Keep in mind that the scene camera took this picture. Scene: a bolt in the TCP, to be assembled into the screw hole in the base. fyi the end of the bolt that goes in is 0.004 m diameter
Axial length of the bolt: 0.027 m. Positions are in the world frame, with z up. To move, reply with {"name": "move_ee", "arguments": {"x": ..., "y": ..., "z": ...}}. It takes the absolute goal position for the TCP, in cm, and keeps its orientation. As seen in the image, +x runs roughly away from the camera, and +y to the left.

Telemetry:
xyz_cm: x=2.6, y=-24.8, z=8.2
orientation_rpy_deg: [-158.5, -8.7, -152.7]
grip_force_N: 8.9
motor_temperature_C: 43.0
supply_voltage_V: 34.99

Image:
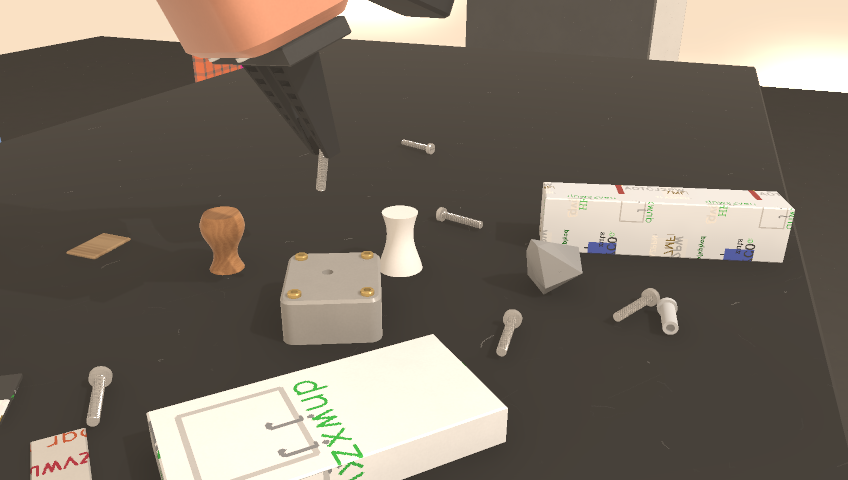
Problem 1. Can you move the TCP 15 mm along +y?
{"name": "move_ee", "arguments": {"x": 2.6, "y": -23.3, "z": 8.2}}
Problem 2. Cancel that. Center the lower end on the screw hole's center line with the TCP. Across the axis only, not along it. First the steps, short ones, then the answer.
Now at x=2.6, y=-24.8, z=8.2
Move by x=-1.0, y=-0.2, z=0.0
x: 2.6 - 1.0 = 1.6
y: -24.8 - 0.2 = -25.0
z: 8.2 + 0.0 = 8.2
=> {"name": "move_ee", "arguments": {"x": 1.6, "y": -25.0, "z": 8.2}}
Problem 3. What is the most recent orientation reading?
[-158.5, -8.7, -152.7]
